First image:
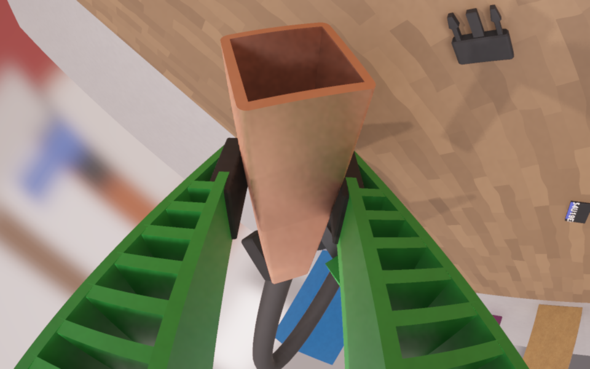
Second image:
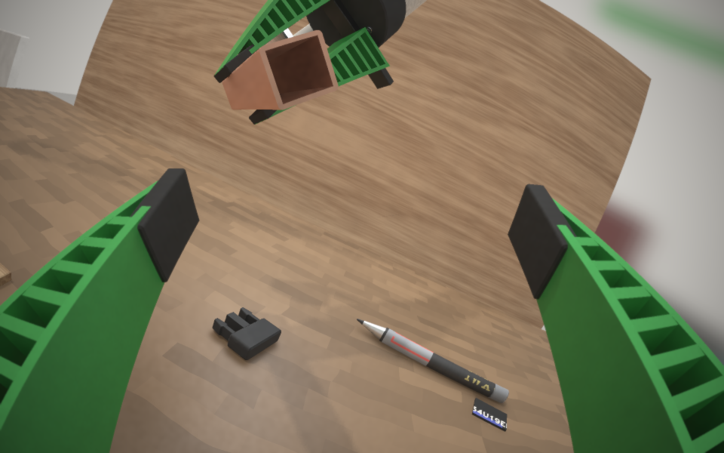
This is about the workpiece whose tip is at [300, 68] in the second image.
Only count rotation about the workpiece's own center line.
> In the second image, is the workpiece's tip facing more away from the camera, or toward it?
toward

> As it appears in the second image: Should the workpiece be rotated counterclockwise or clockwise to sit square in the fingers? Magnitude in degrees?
counterclockwise, 19°

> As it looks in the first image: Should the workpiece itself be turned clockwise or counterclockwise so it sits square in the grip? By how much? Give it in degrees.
clockwise, 19°

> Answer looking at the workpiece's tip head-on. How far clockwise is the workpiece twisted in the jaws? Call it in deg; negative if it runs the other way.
+19

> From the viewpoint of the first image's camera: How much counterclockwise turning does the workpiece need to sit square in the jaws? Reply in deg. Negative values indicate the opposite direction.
-19

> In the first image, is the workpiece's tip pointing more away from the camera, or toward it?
away
